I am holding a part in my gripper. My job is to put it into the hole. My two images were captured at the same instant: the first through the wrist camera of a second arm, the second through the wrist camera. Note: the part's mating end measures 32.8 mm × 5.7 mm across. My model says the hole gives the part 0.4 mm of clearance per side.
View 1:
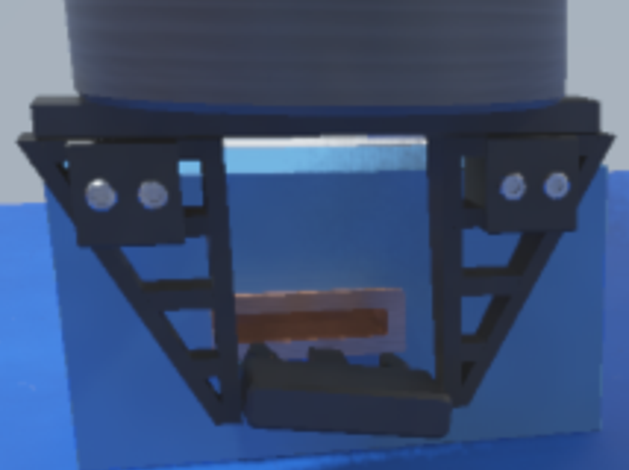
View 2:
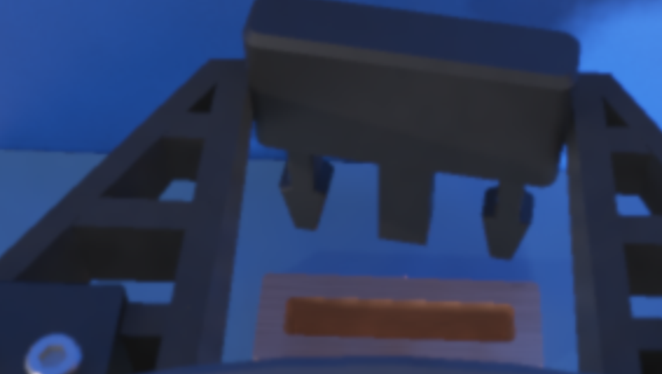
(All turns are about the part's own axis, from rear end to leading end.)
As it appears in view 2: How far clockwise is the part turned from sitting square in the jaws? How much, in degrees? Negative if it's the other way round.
8.0
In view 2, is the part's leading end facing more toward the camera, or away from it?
Away
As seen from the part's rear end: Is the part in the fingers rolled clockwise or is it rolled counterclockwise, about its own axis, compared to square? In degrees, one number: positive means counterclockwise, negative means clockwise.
-8.0
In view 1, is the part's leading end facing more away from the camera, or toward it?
Away
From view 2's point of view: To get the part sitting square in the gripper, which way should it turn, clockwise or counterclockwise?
Counterclockwise
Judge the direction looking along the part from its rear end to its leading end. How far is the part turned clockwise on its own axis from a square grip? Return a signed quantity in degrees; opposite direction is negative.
8.0
